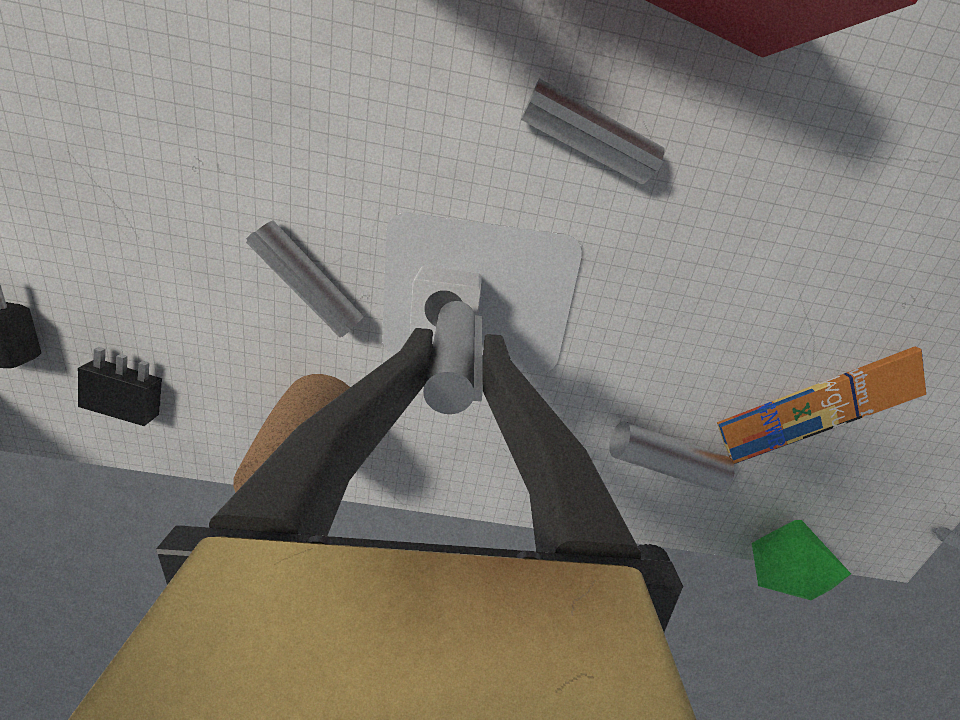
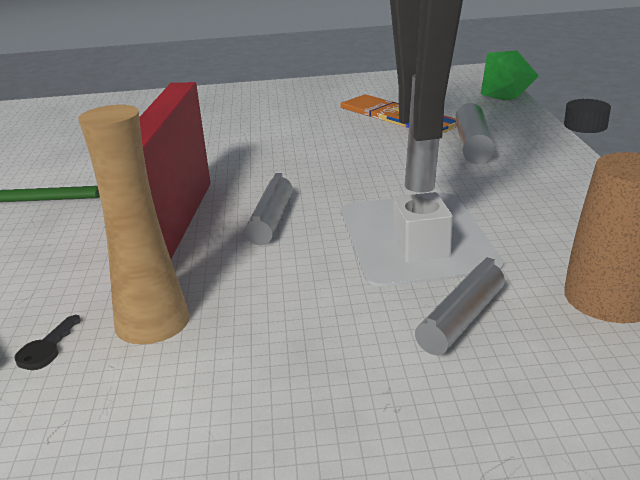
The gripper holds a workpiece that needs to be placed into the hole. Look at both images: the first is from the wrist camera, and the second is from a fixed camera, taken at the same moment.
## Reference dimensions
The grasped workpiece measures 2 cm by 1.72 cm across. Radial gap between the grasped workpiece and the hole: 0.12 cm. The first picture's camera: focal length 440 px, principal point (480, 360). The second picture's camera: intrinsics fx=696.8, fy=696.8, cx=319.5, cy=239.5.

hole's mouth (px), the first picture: (444, 310)
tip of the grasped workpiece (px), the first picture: (456, 318)
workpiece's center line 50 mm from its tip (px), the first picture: (450, 373)
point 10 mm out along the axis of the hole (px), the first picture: (442, 316)
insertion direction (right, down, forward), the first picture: [0.01, -0.42, 0.91]
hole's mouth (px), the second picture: (422, 206)
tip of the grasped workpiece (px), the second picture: (419, 186)
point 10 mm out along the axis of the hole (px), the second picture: (422, 190)
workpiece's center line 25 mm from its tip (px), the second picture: (423, 145)
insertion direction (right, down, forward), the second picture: [0.05, 0.87, 0.49]
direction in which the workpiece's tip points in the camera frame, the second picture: [-0.01, 0.88, 0.47]
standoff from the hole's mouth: 9 mm
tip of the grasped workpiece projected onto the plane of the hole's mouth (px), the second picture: (419, 201)
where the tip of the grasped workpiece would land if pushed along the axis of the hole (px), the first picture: (458, 311)

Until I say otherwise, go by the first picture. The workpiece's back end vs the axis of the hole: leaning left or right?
right

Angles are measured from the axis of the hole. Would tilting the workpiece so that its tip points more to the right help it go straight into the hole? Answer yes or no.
yes

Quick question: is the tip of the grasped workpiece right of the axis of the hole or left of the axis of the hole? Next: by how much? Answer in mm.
right, 7 mm

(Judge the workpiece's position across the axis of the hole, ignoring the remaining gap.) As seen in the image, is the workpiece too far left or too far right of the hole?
Too far right

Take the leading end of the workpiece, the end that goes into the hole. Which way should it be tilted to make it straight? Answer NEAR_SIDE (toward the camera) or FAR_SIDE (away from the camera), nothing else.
FAR_SIDE

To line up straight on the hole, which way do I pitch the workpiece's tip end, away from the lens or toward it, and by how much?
Away from the lens, 4°

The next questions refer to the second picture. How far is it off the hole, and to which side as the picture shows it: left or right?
2 mm to the left
